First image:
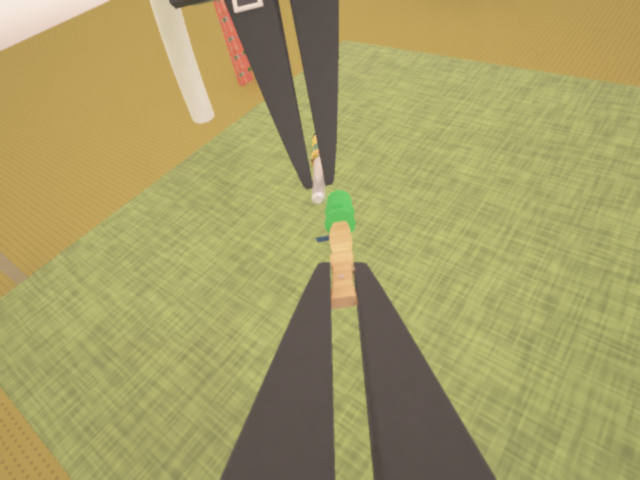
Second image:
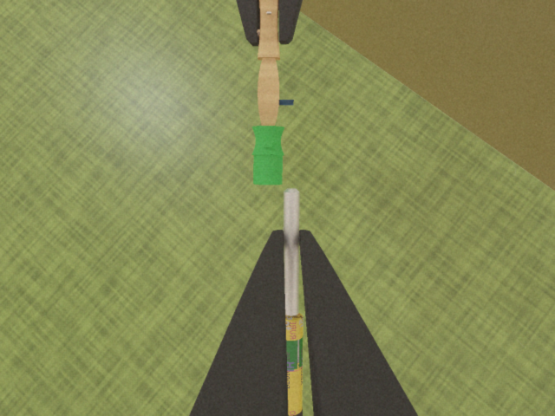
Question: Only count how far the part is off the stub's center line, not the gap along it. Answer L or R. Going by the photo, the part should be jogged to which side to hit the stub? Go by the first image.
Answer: L
